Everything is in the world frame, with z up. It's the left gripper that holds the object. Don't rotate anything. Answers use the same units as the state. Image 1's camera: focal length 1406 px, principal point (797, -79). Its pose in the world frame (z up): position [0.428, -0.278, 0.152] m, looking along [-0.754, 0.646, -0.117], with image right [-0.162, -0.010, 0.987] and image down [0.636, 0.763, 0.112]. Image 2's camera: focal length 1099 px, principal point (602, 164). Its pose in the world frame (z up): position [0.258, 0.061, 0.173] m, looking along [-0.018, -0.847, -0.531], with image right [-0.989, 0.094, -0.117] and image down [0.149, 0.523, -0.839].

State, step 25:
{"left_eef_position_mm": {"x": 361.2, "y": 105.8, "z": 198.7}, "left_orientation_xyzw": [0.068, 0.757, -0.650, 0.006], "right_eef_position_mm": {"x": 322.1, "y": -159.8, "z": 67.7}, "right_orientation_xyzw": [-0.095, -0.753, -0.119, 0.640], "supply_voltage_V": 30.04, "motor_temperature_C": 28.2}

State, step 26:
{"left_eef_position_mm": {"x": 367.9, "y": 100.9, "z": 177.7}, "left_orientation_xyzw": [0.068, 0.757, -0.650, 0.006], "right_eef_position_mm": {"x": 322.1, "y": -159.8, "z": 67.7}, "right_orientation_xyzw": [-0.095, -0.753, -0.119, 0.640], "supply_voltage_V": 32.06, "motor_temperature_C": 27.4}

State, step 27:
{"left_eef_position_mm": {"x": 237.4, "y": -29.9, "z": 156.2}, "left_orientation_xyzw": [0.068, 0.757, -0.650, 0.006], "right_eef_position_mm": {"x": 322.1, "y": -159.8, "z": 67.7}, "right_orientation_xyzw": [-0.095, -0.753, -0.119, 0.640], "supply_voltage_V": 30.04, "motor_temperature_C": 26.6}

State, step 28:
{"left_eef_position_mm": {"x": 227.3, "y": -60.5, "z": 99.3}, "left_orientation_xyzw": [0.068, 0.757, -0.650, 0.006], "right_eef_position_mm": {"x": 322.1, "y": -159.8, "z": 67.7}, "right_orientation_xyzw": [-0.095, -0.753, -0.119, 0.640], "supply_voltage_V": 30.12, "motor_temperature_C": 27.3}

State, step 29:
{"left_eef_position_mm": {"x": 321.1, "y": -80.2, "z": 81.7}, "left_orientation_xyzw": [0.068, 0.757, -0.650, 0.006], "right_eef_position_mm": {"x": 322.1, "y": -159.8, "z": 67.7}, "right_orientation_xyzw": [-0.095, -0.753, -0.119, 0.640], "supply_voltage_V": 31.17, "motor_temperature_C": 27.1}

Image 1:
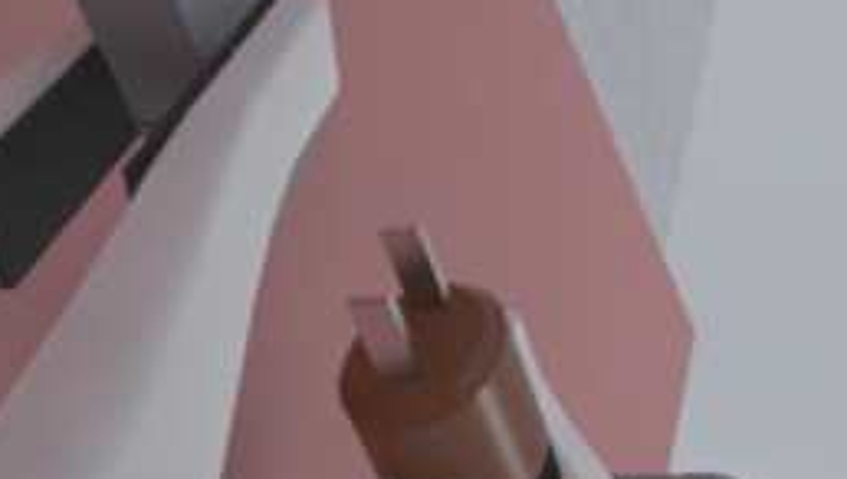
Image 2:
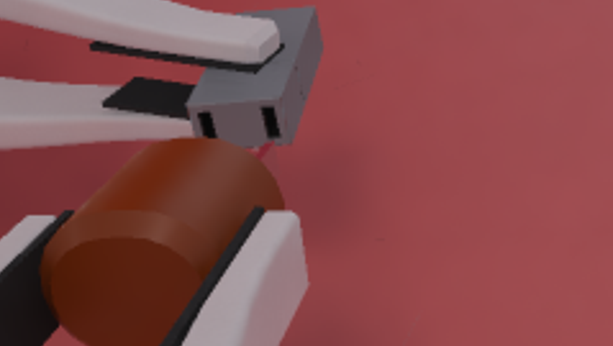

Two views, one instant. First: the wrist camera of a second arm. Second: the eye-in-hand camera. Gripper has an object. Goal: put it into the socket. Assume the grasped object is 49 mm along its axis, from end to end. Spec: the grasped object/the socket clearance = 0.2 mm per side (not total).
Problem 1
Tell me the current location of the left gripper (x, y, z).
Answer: {"x": 321.1, "y": -80.2, "z": 81.7}
